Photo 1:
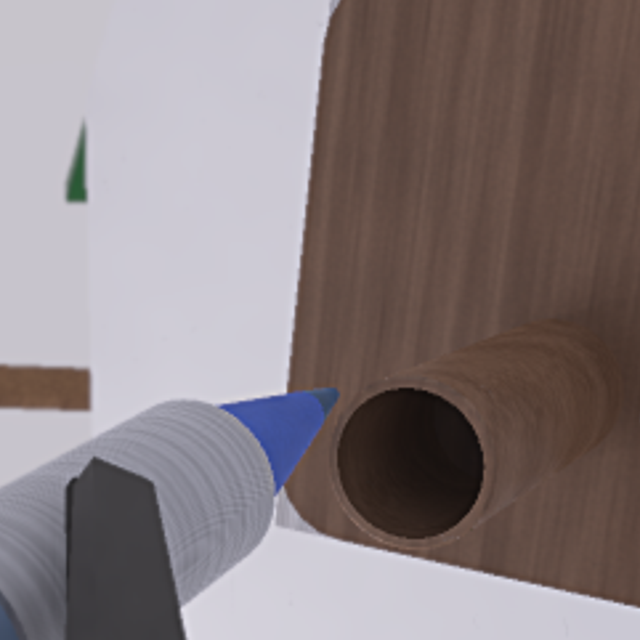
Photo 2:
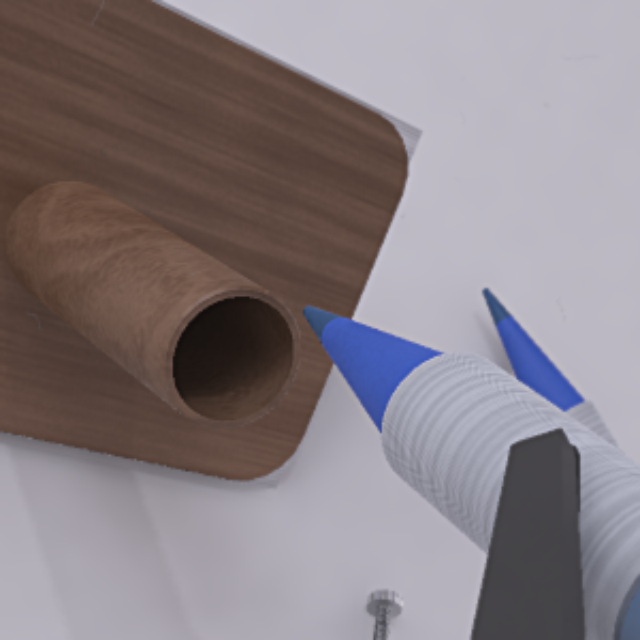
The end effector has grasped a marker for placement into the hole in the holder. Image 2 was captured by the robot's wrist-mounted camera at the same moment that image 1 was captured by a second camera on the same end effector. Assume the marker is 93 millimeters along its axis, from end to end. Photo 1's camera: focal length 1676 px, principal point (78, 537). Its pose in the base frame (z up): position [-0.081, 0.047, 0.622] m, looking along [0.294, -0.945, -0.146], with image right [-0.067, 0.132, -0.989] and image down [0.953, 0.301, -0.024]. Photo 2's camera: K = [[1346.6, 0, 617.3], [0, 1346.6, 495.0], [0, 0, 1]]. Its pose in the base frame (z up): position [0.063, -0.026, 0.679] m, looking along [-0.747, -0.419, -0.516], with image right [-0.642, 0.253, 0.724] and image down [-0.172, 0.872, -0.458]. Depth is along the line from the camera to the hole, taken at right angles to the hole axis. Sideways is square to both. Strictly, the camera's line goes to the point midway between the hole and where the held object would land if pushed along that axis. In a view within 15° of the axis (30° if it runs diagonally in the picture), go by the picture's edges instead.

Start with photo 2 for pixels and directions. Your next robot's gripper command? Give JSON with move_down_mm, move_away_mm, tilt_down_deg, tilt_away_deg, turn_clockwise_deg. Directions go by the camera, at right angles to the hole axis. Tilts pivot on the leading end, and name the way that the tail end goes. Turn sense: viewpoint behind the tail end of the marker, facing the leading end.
{"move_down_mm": 10.9, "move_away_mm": -4.3, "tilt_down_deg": -4, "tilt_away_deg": 3, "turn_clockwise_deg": 0}
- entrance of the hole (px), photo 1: (408, 464)
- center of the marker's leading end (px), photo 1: (332, 394)
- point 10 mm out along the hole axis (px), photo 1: (376, 480)
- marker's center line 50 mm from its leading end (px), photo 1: (138, 521)
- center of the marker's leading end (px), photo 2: (308, 311)
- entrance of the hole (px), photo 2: (234, 359)
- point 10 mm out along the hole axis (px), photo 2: (271, 385)
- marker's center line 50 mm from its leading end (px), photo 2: (499, 461)
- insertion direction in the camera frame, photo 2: [-0.65, -0.39, 0.65]
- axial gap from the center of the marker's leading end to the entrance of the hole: 1.7 mm
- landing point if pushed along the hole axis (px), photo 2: (302, 308)
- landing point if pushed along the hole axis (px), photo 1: (338, 392)
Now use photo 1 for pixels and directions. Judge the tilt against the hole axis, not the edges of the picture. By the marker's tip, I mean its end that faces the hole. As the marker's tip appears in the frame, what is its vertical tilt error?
Tip tilted up
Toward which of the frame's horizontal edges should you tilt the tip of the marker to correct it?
Toward the bottom edge
